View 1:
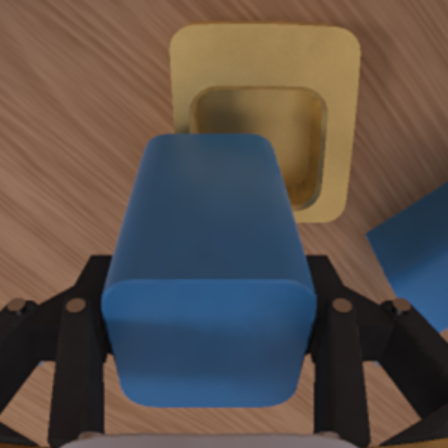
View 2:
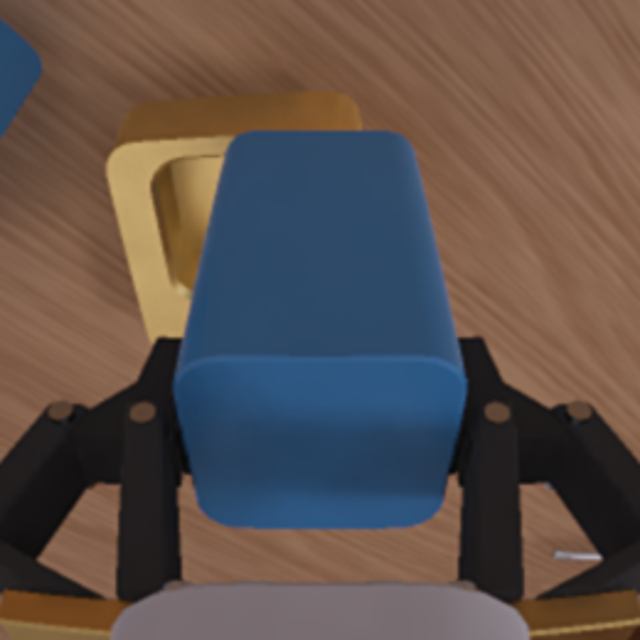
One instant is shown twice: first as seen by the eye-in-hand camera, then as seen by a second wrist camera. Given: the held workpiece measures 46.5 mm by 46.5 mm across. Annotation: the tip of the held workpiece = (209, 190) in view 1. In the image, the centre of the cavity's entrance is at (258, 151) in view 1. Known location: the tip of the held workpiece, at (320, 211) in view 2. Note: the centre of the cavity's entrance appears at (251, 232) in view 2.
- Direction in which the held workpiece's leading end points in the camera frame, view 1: [0.00, -0.63, 0.77]
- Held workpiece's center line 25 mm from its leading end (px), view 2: (320, 270)
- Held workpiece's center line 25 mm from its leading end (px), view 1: (209, 228)
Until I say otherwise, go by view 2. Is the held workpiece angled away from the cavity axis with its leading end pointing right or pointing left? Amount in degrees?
2° right
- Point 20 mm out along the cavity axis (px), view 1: (262, 171)
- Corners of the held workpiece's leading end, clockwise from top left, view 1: (144, 135), (273, 135), (265, 240), (153, 240)
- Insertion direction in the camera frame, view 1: [0.03, -0.57, 0.82]
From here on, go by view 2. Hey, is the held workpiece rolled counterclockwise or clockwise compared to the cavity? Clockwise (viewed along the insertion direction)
Clockwise
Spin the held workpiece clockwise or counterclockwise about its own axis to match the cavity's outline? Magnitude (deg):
2° counterclockwise
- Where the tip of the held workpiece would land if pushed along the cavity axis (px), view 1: (209, 181)
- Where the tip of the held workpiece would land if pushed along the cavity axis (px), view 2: (319, 192)
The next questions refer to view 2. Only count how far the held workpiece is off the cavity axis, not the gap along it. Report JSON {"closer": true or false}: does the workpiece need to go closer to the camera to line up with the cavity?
{"closer": false}
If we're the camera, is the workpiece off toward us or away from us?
toward us
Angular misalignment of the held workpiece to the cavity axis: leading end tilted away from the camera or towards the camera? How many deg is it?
4° away
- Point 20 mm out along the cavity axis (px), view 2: (248, 281)
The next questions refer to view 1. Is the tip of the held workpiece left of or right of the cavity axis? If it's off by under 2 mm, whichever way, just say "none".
Left
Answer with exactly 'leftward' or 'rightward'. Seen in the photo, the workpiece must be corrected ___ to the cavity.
rightward
